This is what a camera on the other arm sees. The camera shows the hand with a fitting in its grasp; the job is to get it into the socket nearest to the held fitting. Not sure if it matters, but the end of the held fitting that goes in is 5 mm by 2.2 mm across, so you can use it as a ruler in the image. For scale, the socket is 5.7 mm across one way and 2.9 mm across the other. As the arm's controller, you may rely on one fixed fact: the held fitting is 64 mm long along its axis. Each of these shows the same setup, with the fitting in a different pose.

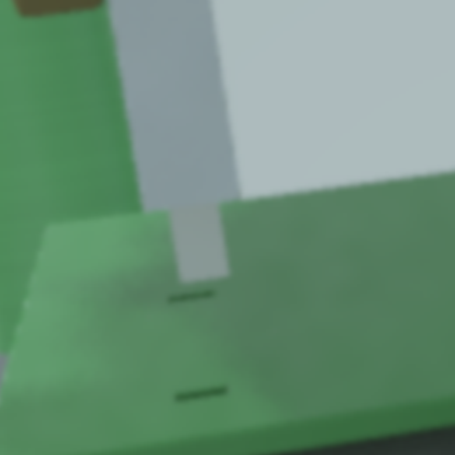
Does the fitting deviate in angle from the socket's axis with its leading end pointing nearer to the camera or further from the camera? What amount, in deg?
5.8° nearer
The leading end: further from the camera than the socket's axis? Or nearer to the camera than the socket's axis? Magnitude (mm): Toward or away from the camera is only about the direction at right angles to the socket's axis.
3.0 mm further
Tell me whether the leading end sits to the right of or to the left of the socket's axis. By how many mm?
2.3 mm right
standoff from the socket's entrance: 11.4 mm

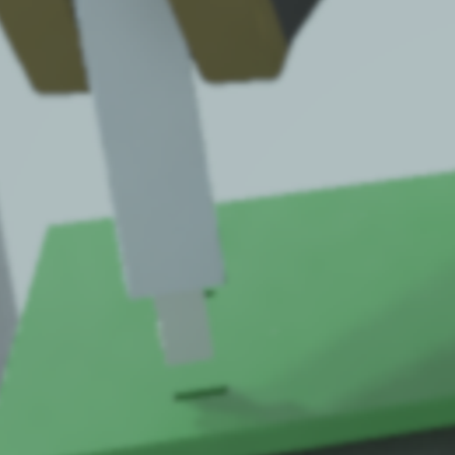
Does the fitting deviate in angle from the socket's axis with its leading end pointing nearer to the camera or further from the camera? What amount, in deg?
0.0°
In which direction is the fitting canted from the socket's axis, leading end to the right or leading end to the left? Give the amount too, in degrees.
0.0°
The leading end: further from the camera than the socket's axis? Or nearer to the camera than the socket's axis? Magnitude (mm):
1.3 mm further
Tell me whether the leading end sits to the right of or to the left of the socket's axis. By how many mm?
0.7 mm left
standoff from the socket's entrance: 3.4 mm

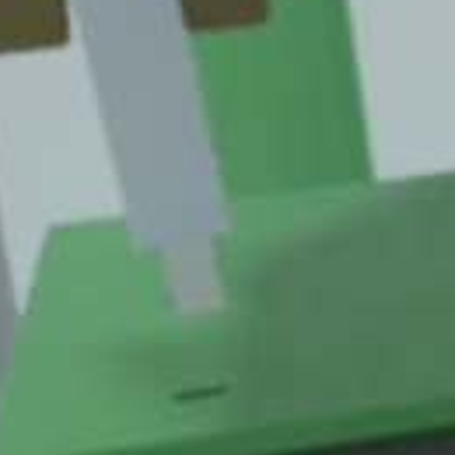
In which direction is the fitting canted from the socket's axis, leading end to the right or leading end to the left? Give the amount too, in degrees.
4.1° right
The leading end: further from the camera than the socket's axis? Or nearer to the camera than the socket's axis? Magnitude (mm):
1.3 mm further
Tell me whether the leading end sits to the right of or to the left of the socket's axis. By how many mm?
1.4 mm right
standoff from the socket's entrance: 8.6 mm

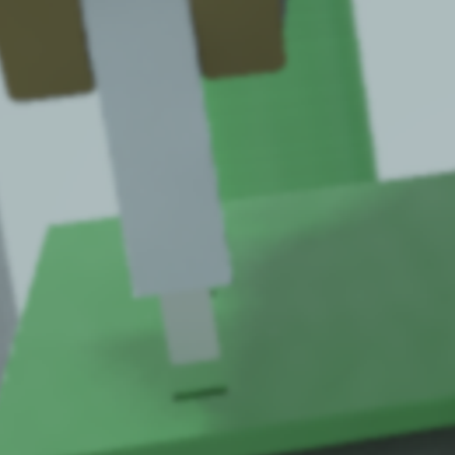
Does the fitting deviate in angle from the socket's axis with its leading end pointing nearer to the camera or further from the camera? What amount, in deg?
0.0°
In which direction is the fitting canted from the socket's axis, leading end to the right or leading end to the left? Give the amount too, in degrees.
0.0°
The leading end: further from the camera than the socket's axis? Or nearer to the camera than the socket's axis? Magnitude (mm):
0.0 mm
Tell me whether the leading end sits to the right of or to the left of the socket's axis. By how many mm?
0.0 mm
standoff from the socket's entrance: 3.7 mm

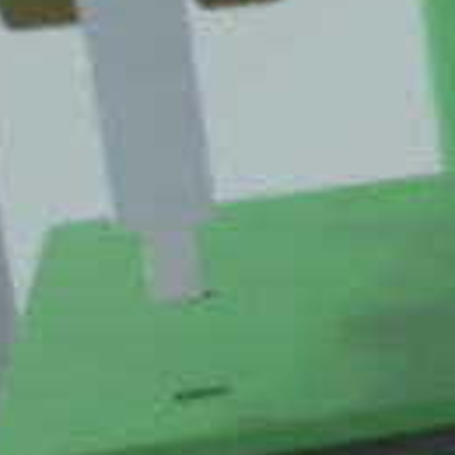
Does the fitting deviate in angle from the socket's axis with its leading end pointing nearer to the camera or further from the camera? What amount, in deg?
1.8° further
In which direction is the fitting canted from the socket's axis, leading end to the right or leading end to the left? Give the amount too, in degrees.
0.9° left
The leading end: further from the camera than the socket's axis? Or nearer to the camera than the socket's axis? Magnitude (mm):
1.2 mm nearer
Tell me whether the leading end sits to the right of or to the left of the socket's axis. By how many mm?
0.8 mm left
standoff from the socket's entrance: 10.8 mm

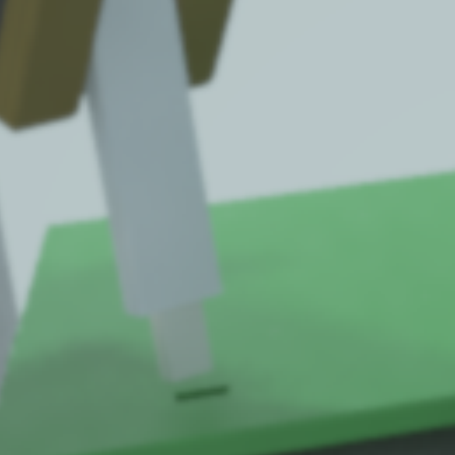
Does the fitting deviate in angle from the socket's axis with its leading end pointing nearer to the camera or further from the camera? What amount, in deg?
0.0°
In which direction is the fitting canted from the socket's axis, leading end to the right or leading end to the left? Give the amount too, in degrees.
0.3° right
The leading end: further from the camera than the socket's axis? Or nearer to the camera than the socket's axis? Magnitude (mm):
0.3 mm nearer
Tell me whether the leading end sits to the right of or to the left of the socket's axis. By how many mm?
1.1 mm left
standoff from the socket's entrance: 2.3 mm
